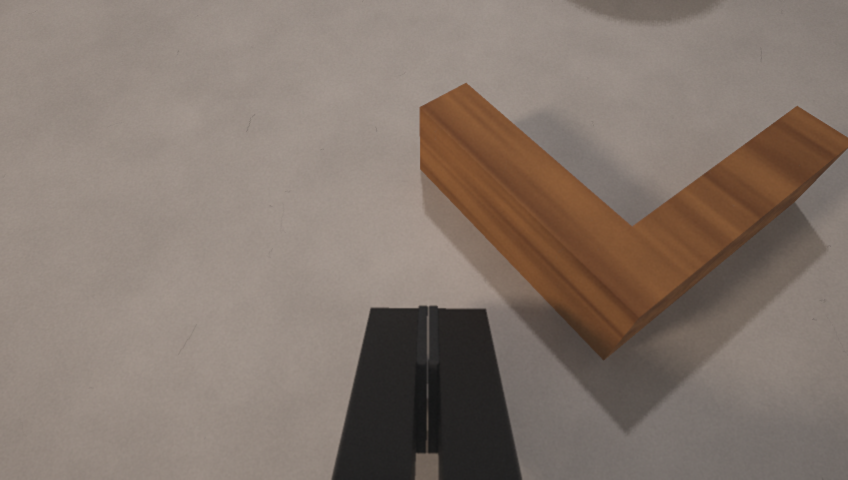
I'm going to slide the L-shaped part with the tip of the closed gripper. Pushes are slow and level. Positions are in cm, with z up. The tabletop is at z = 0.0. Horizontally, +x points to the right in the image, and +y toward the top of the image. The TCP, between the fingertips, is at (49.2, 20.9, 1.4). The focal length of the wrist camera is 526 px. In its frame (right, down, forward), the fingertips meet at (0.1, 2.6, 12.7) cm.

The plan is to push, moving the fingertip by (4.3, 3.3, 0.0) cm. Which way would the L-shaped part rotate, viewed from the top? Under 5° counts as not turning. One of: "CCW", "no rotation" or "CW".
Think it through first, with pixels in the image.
The push goes from (427, 346) to (585, 232).
In the image, it goes mostly right.
The center of mass is at (619, 212).
The push's line passes through the center of mass.
Pushing right, through the center of mass, slides it with almost no turn.
Answer: no rotation

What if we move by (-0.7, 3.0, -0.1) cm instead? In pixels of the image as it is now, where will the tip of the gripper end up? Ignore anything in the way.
(401, 243)

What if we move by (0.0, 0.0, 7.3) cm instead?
(429, 131)

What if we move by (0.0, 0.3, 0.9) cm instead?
(428, 320)

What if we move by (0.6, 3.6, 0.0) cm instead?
(447, 222)
